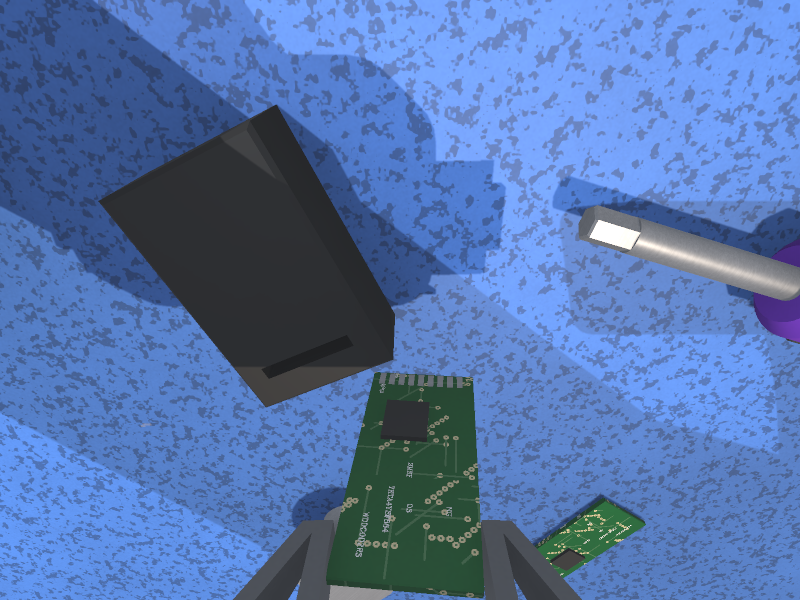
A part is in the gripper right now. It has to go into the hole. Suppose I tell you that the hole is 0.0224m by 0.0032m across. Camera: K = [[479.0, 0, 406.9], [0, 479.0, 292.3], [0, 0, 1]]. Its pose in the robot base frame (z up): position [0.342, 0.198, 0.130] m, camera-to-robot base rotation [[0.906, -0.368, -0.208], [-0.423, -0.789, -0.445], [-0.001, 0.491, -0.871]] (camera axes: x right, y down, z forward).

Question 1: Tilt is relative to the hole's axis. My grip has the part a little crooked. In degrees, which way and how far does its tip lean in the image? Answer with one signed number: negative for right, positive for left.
-5°
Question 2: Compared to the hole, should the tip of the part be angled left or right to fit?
Left.
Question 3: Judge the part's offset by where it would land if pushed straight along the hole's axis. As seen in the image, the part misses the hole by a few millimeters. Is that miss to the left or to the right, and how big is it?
To the right, 25.9 mm
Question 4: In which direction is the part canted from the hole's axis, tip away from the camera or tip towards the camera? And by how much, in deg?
1° away
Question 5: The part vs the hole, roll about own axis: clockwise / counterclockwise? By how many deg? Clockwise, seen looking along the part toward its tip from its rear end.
25° clockwise
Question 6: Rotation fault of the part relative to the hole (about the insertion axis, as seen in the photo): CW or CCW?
CW
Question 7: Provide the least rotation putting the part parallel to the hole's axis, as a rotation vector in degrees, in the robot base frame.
[4, 4, 0]
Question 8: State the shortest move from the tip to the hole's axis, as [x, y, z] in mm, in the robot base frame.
[-23.8, 10.8, 0.0]
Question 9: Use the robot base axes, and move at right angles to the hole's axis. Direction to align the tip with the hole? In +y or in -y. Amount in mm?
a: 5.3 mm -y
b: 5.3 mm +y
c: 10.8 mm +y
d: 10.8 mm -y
c
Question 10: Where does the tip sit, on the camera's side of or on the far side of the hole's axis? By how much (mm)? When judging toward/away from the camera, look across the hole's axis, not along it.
4.1 mm to the camera's side
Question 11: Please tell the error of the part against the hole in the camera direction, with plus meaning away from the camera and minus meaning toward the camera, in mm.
-4.1 mm
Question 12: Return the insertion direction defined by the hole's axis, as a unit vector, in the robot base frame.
[0.00, 0.00, -1.00]
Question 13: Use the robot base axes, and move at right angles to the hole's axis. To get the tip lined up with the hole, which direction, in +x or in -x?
-x
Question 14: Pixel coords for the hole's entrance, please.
[306, 357]
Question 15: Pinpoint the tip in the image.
[423, 377]
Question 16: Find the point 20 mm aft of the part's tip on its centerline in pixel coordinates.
[416, 447]
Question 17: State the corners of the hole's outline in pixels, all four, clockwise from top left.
[261, 369], [346, 334], [353, 345], [268, 378]
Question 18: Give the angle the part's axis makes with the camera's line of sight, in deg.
38
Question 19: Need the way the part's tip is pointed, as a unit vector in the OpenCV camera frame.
[0.09, -0.46, 0.88]
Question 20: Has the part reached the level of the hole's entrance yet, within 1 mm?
No
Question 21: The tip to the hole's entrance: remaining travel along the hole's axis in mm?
7.2 mm
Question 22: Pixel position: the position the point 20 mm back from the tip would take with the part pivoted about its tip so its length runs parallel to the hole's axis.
[426, 450]
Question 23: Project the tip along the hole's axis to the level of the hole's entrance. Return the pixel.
[422, 356]
